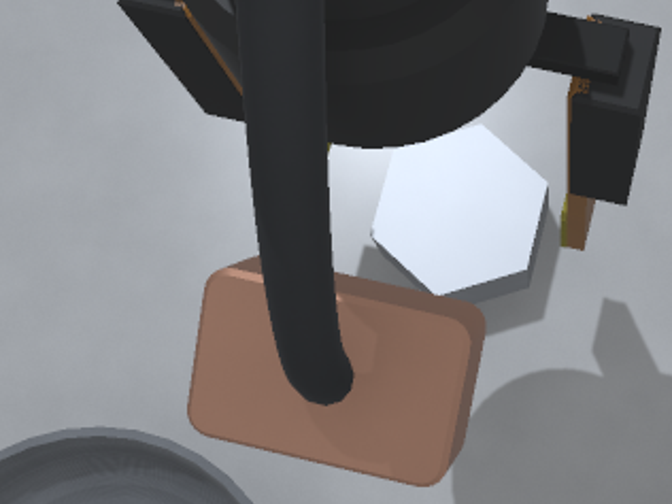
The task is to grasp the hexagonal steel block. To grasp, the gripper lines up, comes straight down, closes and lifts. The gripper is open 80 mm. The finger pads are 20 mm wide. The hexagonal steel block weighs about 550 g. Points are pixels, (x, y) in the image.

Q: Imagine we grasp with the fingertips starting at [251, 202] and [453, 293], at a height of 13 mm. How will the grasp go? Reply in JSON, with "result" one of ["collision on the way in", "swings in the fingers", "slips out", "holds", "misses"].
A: {"result": "collision on the way in"}
